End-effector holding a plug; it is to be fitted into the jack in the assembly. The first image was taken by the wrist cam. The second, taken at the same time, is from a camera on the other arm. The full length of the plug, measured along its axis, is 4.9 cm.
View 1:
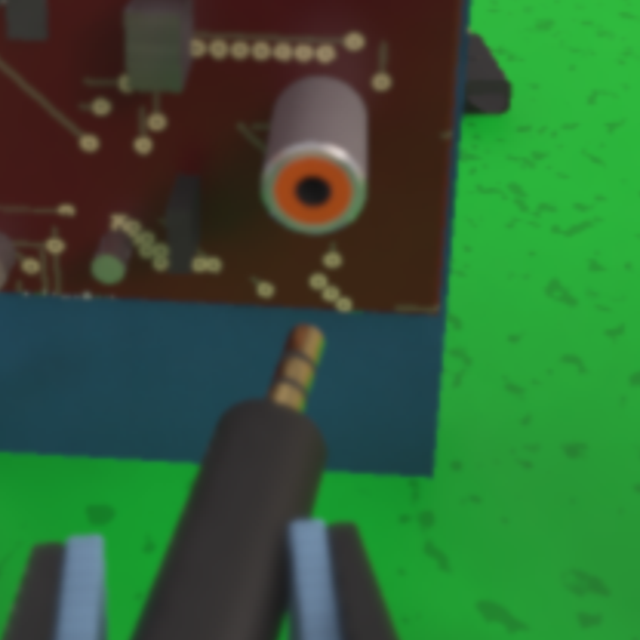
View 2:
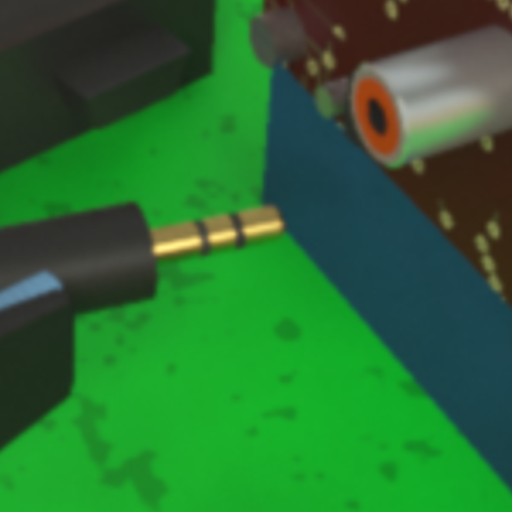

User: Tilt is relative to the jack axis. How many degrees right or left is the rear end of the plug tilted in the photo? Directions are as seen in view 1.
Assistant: 9° left.
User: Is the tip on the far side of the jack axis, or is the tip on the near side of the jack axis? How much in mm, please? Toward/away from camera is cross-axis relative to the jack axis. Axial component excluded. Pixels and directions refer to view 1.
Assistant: 9 mm to the far side
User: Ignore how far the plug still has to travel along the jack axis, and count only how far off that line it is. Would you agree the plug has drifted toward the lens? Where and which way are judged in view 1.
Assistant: No
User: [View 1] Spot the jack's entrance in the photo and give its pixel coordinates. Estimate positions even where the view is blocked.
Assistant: (313, 191)
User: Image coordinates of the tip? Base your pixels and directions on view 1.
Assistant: (307, 336)
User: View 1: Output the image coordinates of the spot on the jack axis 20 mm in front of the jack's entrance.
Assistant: (300, 322)
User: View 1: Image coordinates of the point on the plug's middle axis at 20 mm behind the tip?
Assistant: (251, 502)
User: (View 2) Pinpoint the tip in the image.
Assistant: (279, 222)
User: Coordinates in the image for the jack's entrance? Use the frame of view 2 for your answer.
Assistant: (377, 116)
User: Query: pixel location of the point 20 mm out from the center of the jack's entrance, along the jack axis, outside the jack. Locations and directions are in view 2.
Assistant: (194, 175)
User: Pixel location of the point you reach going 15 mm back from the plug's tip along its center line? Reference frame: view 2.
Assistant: (131, 252)
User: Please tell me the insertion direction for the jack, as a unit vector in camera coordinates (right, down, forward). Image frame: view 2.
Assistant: [0.86, -0.25, 0.44]
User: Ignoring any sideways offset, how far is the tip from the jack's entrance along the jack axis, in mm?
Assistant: 10 mm
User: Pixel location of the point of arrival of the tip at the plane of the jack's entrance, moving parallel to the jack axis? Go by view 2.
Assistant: (369, 192)
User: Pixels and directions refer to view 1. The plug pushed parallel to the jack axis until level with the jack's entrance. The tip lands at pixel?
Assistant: (312, 270)
